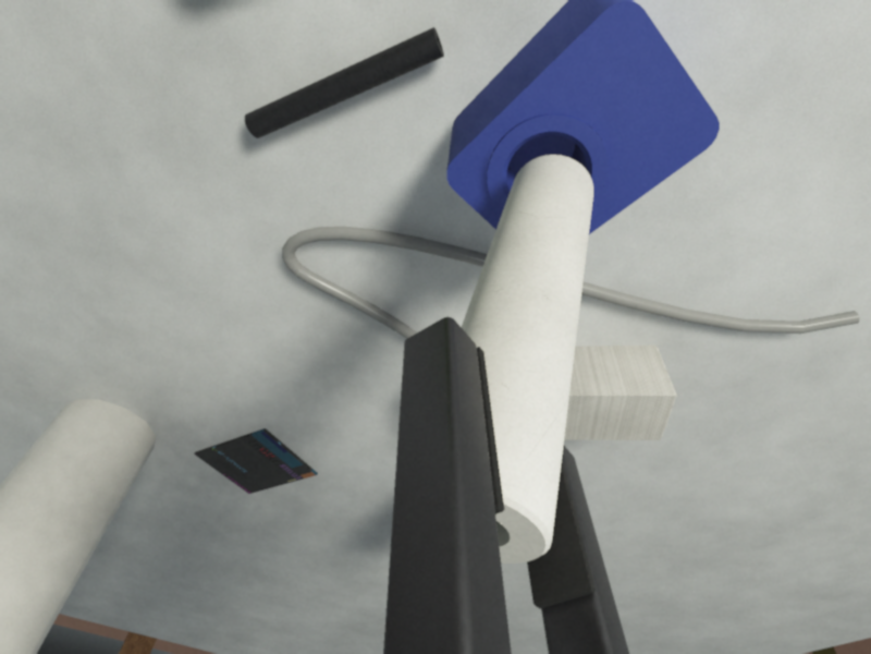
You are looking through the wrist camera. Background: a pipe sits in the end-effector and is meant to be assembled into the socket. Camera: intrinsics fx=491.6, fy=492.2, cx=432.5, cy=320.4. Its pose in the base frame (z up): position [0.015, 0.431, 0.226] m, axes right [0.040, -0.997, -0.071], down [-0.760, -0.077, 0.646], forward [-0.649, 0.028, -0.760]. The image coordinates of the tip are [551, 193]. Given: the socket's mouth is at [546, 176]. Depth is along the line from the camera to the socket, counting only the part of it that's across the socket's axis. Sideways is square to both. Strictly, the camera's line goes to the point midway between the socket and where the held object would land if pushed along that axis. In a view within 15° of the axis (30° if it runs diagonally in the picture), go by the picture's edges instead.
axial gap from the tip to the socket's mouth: 8.7 mm
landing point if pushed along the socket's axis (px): [549, 181]
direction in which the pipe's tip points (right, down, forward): [0.28, -0.67, 0.69]
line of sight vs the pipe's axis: 29°
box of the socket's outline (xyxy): [506, 136, 587, 211]
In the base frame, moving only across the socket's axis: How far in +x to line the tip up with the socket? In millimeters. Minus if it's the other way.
2.0
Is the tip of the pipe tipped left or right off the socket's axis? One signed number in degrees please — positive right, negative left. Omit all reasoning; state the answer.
13
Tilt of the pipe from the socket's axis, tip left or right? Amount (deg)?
right, 13°
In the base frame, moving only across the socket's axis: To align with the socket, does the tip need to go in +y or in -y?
+y
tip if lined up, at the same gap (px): [549, 187]
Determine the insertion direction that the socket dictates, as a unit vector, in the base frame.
[0.00, 0.00, -1.00]
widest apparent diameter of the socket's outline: 83 px
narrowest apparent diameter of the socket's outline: 73 px
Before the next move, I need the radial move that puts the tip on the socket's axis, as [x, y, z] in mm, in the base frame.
[2.0, 1.3, 0.0]
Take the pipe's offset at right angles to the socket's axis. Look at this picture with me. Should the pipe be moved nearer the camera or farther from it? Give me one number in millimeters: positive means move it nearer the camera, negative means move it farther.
+2.3 mm
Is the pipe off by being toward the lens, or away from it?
Away from the lens, 2.3 mm.
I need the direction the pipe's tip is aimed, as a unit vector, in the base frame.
[0.07, -0.21, -0.97]
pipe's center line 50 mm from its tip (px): [530, 283]
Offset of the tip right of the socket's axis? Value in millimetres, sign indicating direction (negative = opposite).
0.4
